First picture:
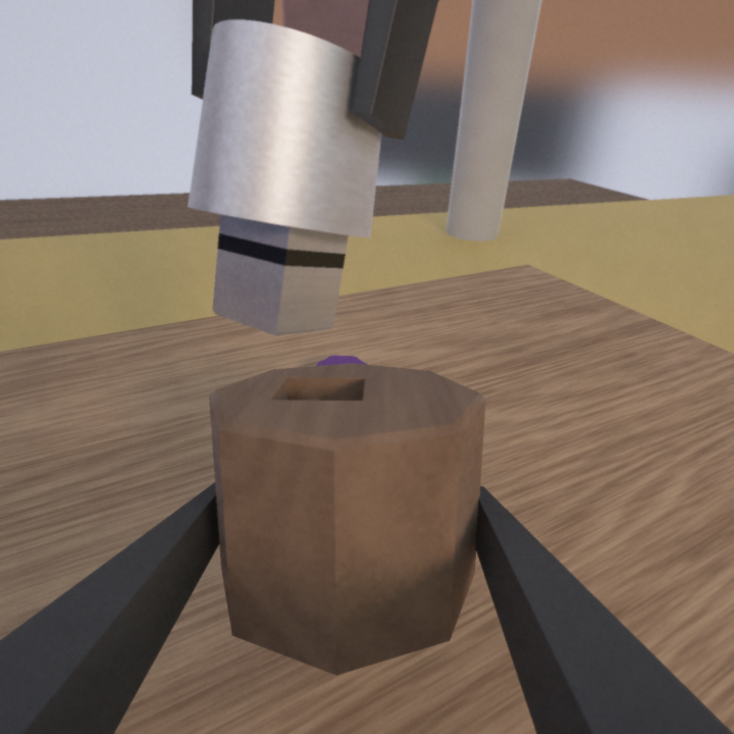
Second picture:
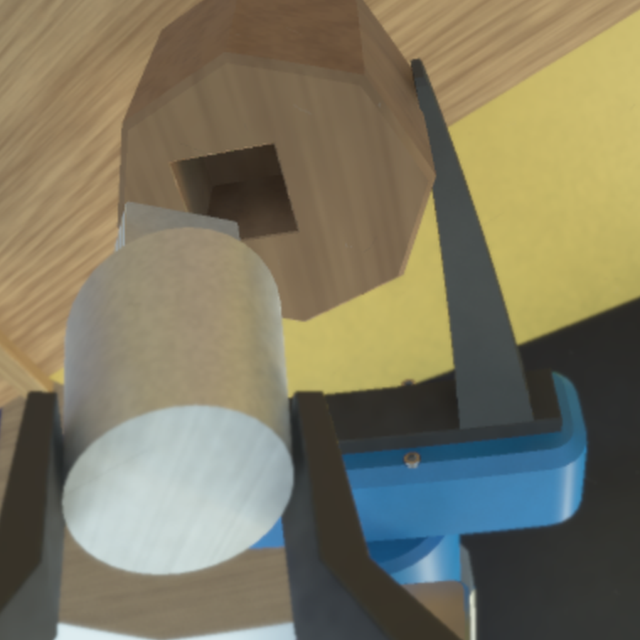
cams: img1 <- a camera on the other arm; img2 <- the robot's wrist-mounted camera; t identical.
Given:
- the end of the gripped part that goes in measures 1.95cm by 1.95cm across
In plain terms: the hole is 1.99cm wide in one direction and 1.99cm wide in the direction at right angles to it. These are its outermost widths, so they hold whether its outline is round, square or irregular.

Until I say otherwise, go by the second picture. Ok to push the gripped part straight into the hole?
No. Swing the gripped part's tail end 10.0° left, pivoting on its tip. Twist it 31.8° counterclockwise, as seen from its tail end. Move the gripped part 9.8 mm right and 4.1 mm to the near side. Then guide it straight in.

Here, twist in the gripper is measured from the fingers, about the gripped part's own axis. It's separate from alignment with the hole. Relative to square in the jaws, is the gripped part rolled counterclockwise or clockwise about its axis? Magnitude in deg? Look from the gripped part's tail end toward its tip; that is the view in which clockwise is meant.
Clockwise, 12.7°

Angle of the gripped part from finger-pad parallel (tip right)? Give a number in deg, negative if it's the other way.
0.0
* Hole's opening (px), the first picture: (321, 387)
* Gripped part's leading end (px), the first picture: (274, 321)
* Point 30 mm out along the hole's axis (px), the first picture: (318, 256)
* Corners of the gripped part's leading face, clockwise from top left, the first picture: (215, 314), (273, 310), (330, 329), (276, 335)
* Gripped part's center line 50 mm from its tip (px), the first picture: (304, 79)
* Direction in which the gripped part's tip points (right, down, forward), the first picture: [-0.17, 0.95, 0.28]
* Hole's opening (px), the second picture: (235, 197)
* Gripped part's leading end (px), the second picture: (168, 252)
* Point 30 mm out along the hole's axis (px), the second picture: (217, 302)
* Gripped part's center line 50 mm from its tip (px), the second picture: (175, 483)
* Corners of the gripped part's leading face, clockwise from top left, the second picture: (128, 201), (233, 221), (205, 299), (107, 282)
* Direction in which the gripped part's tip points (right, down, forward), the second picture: [0.00, -0.70, 0.72]
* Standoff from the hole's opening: 15.3 mm
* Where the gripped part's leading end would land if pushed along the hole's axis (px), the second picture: (181, 204)
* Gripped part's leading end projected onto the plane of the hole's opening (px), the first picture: (276, 386)
